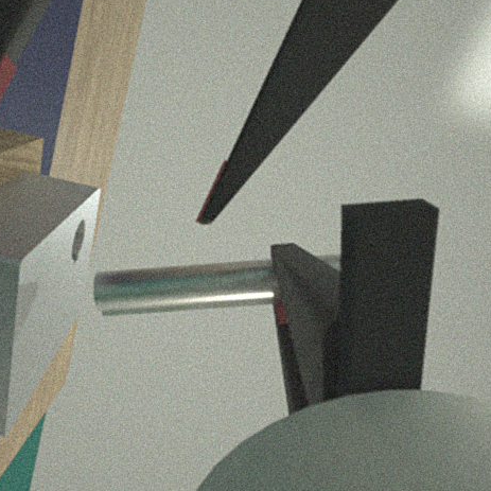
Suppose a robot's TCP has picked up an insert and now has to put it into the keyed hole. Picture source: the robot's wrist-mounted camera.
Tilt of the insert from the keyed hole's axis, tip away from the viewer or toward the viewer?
away
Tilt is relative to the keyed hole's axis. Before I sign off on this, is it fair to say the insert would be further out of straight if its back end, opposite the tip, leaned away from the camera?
No
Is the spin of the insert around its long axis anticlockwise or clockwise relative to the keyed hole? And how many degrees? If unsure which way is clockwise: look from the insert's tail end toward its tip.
0 degrees
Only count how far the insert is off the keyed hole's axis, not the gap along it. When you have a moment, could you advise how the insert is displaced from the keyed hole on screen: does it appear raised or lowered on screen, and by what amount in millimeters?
Lowered, 19.2 mm
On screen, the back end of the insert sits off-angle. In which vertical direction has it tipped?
Up
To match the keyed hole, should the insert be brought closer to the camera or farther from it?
Farther
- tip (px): (99, 291)
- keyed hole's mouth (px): (78, 239)
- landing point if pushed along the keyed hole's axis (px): (58, 282)
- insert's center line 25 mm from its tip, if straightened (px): (160, 304)
